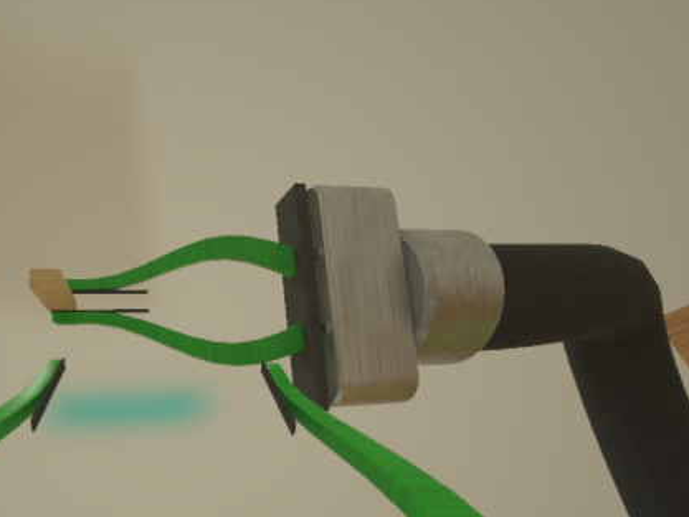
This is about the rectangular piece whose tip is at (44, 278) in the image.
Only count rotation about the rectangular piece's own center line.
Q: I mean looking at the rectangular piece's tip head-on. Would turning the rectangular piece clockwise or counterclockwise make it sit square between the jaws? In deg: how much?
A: Counterclockwise, 4°
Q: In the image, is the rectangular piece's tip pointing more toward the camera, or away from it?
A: Toward
